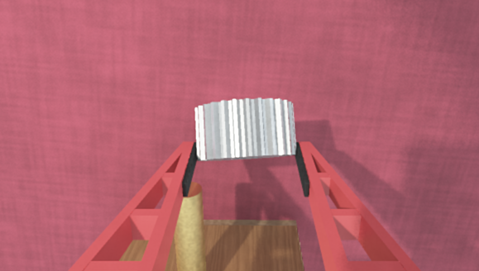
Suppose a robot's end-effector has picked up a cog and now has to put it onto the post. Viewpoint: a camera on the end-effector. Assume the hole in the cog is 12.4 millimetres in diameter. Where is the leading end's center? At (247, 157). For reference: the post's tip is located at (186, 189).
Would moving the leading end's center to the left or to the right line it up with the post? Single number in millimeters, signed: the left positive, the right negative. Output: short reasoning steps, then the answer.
Leading end at (247, 157), post at (186, 189)
Gap along the axis ≈ 13.6 mm
Pushed straight on, it lands at (247, 189)
Its miss has a component of 60.6 px to the right
Scale that way ≈ 2.62 px/mm
Offset = 60.6 / 2.62 = 23.1 mm
Final answer: 23.1
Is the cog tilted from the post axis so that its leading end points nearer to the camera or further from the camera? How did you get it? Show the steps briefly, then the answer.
If it were straight, the cog would be seen about 62° from end-on
It's seen about 92° from end-on
Its tail end leans 92 - 62 = 30° further from the camera, so its leading end points nearer to the camera
Final answer: Nearer
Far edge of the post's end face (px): (187, 181)
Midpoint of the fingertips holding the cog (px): (246, 147)
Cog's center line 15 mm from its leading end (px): (244, 117)
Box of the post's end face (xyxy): [170, 181, 201, 197]
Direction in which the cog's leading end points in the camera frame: [0.06, 0.99, -0.13]
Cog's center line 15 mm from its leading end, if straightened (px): (246, 120)
